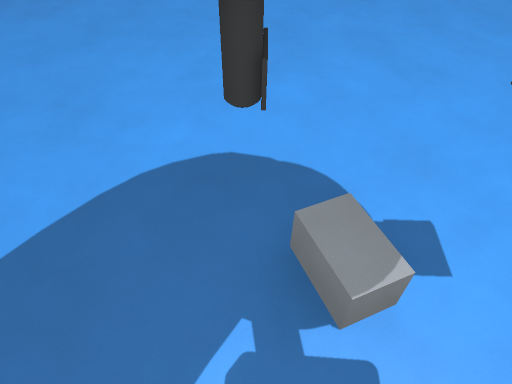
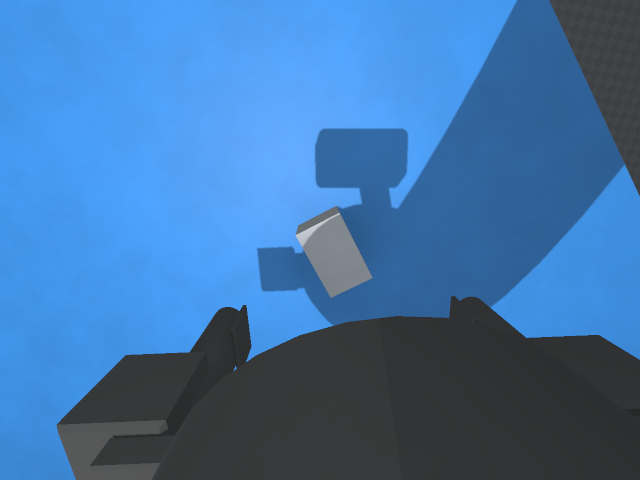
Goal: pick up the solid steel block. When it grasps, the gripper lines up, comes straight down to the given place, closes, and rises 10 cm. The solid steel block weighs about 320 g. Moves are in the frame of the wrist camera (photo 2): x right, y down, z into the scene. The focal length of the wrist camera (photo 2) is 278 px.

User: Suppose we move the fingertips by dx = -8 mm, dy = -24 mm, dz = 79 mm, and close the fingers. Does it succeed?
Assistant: Yes.

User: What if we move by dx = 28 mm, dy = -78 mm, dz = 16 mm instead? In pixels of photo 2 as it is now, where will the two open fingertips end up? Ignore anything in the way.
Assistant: (321, 138) and (494, 131)

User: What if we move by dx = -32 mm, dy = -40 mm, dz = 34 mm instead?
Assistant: (203, 226) and (354, 219)

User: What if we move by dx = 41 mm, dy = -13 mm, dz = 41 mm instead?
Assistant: (345, 277) and (489, 271)

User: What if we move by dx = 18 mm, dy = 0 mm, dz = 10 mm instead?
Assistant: (297, 318) and (479, 310)
